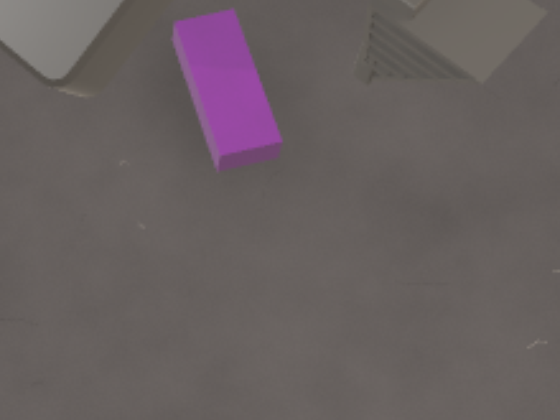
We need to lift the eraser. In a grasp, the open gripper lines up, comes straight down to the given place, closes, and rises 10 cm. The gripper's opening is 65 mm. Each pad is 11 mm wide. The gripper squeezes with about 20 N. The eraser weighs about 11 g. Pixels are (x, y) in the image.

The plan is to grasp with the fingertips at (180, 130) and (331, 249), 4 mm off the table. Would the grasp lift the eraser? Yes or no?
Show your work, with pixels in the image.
Way in: clear.
The fingers overlap it by 8 mm from their tips.
They only catch its edge, so the first finger pushes it aside.
Answer: No
